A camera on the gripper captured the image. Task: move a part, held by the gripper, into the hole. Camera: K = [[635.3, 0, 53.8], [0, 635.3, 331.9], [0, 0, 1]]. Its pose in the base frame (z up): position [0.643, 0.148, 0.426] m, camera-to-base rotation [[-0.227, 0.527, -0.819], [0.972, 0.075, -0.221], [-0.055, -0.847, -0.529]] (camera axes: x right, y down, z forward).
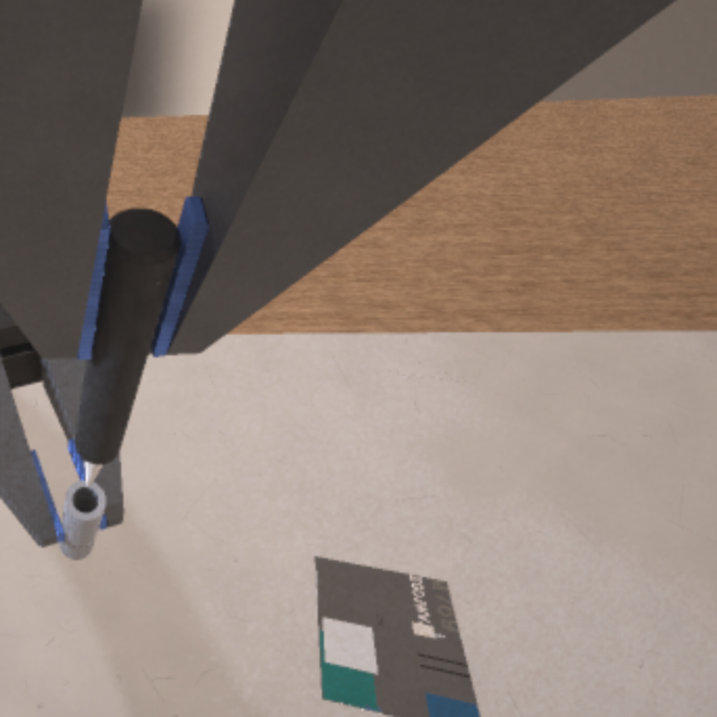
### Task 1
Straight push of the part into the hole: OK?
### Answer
Yes. It's lined up and straight, so guide it straight in.

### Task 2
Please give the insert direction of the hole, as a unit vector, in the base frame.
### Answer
[-0.38, -0.17, -0.91]

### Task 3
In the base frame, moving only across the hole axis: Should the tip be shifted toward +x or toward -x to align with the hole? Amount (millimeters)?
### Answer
0.0 mm

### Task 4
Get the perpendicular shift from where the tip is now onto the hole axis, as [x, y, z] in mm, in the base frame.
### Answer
[0.0, 0.0, 0.0]
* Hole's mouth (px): (85, 499)
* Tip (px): (88, 484)
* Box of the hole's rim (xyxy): [72, 487, 98, 513]
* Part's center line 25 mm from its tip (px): (96, 447)
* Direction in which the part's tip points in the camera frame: [-0.03, 0.56, 0.83]
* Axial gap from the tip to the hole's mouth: 12.6 mm
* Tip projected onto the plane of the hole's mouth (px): (85, 499)
